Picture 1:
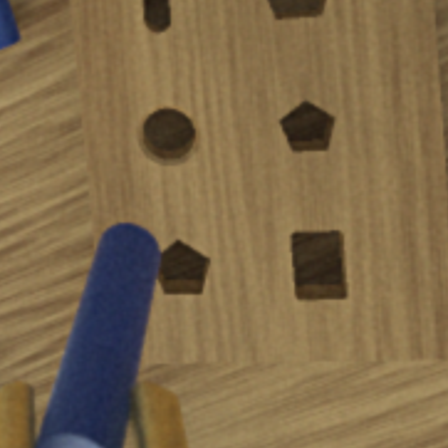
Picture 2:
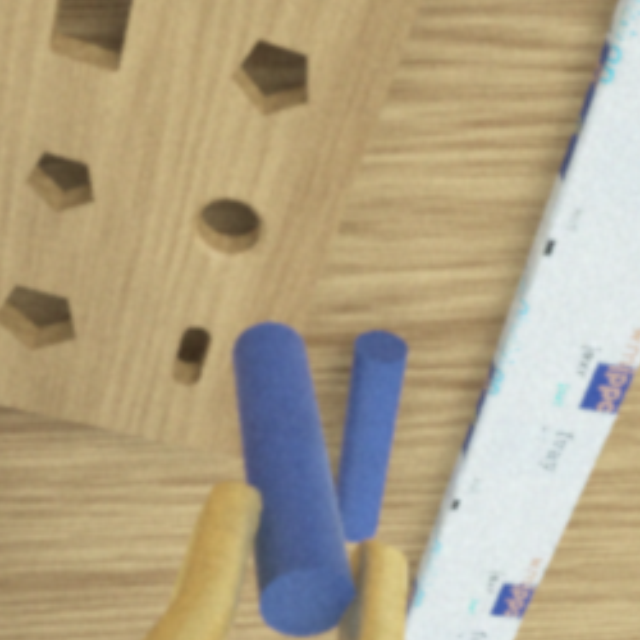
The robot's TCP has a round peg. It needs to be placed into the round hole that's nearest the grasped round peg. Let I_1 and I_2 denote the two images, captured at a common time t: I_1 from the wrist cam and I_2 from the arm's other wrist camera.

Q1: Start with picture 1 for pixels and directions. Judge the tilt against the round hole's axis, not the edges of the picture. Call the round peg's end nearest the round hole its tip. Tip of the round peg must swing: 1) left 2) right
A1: 1
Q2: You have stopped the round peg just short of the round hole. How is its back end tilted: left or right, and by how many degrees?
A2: Left, 4°
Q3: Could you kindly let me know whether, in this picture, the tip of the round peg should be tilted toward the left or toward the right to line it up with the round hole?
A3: The tip should be tilted toward the left.
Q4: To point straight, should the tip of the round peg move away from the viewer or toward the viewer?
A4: away
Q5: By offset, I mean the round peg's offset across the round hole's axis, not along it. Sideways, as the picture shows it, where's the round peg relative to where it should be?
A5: Too far left
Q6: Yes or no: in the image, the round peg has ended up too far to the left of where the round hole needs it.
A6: Yes
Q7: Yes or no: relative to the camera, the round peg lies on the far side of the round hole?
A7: Yes
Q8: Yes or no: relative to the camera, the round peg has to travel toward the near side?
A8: Yes
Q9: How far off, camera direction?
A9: 6 mm too far from the camera.
